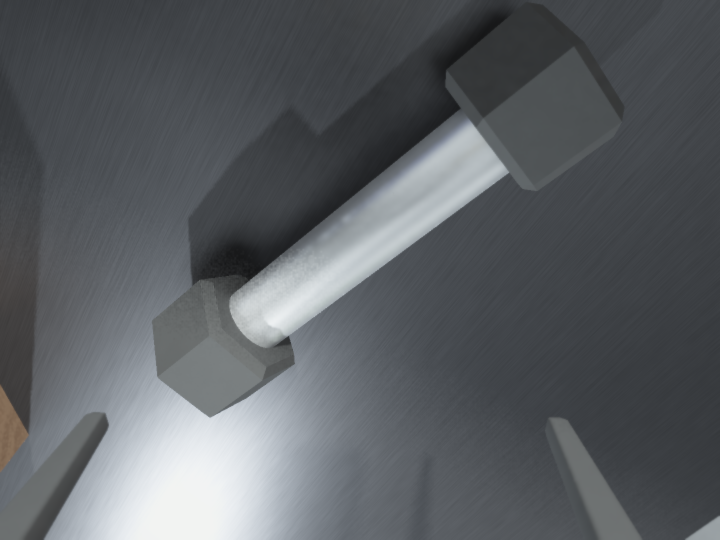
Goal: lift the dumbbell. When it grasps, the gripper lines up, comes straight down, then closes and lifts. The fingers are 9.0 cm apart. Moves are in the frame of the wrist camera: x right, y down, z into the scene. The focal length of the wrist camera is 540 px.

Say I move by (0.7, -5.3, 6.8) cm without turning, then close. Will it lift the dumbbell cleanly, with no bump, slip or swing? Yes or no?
No

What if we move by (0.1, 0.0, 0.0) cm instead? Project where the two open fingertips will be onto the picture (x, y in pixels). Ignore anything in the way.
(111, 421) and (550, 426)

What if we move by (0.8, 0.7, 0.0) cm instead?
(146, 450) and (585, 456)
